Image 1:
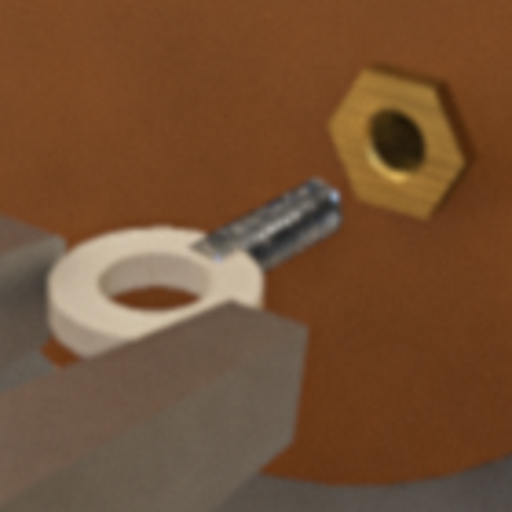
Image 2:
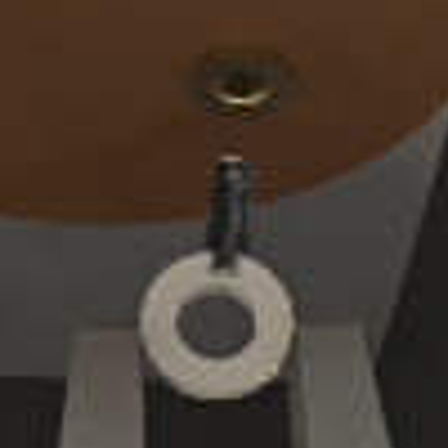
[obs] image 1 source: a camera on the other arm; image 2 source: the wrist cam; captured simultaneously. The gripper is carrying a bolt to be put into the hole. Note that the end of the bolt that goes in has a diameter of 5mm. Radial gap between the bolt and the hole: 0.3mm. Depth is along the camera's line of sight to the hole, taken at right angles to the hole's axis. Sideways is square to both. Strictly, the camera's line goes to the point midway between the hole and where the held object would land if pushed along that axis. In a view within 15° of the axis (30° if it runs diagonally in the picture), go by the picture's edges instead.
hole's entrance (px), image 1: (395, 144)
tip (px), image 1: (322, 205)
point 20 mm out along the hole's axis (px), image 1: (261, 219)
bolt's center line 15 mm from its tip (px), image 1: (200, 273)
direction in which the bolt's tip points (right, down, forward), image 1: [0.61, -0.24, 0.76]
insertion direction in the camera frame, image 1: [0.52, -0.19, 0.84]
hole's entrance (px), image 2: (242, 88)
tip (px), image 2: (234, 166)
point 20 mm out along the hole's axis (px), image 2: (246, 232)
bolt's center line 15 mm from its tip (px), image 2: (221, 283)
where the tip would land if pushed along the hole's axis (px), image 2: (232, 101)
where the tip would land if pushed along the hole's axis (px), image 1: (382, 170)

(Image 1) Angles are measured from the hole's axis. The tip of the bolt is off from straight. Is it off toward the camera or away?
toward

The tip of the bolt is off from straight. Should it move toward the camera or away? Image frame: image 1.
away

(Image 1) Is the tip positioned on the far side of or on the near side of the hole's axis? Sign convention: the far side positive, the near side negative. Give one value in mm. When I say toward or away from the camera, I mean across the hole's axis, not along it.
3

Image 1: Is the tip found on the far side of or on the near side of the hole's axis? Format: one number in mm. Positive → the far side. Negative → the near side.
3
